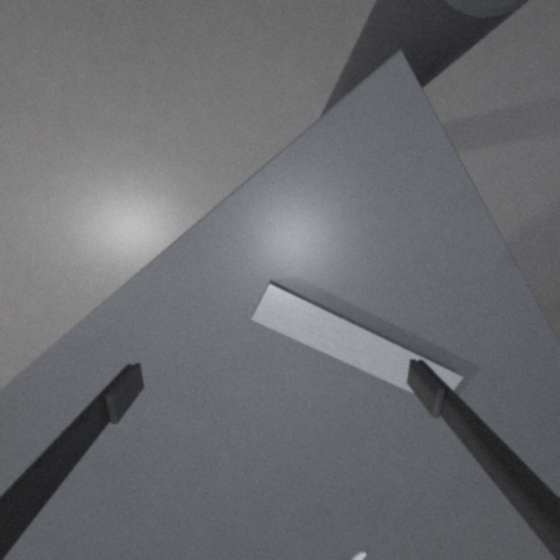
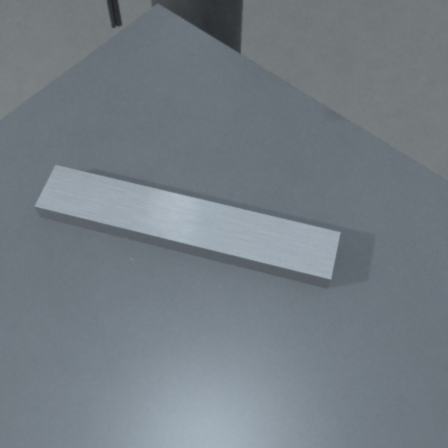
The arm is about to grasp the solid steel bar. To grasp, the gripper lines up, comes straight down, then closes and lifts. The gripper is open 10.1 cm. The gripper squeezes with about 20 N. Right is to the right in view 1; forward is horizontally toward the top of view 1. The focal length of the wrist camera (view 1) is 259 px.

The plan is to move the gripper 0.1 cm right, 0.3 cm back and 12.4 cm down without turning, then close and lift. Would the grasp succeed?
No.

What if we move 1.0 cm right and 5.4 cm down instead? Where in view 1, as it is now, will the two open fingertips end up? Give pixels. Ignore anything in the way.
(207, 317) and (379, 315)

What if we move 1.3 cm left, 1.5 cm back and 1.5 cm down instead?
(134, 384) and (359, 380)

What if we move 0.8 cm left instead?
(122, 375) and (388, 371)

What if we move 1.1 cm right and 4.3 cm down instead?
(202, 325) and (388, 323)
